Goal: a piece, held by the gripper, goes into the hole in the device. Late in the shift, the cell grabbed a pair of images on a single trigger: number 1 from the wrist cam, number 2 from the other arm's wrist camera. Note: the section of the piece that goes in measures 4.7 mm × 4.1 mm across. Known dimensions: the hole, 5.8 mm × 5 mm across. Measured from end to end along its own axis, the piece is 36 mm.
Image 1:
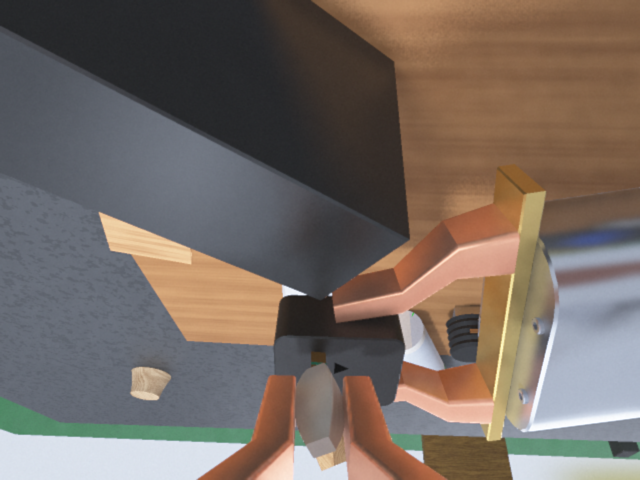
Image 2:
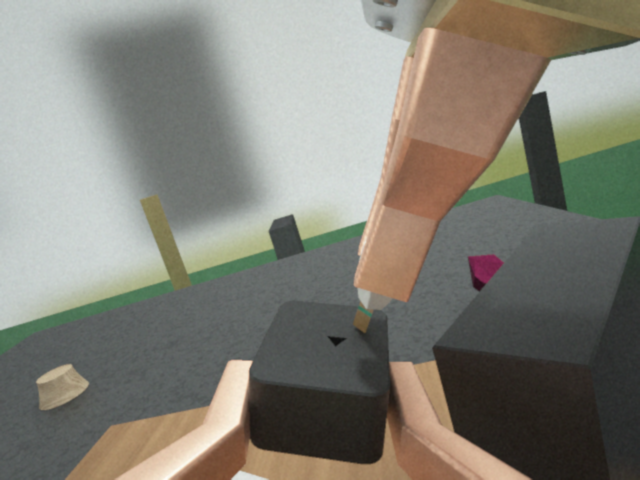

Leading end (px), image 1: (317, 355)
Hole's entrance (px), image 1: (339, 368)
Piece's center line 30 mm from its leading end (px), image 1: (320, 427)
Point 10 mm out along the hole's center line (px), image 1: (340, 394)
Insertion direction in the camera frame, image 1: [0.02, -0.54, 0.84]
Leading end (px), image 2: (361, 327)
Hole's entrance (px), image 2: (336, 340)
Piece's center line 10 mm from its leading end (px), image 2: (371, 298)
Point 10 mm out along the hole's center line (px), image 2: (338, 307)
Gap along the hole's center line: 0.4 mm
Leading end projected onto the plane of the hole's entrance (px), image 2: (361, 329)
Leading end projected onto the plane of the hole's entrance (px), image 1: (317, 354)
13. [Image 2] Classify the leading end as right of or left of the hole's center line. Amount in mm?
Right, 6.8 mm
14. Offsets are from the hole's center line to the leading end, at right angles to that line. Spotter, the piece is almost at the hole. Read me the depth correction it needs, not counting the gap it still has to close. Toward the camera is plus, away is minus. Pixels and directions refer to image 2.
+7.0 mm
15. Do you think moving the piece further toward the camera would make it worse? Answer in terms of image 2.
No
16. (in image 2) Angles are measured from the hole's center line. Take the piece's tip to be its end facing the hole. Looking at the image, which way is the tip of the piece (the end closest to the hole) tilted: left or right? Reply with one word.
left
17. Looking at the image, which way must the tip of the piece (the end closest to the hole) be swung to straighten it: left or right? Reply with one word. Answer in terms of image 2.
right
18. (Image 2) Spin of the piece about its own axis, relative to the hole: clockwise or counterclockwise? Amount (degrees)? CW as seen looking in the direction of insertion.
Counterclockwise, 25 degrees
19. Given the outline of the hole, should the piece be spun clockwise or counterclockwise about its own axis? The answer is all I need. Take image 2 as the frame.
Clockwise
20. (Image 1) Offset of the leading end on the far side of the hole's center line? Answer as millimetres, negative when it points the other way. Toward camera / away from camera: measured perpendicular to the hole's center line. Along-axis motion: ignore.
-6.9
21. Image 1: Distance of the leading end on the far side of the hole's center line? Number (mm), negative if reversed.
-6.9
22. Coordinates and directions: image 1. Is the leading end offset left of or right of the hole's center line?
Left
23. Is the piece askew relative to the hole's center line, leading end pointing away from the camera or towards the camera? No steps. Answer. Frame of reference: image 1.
Away
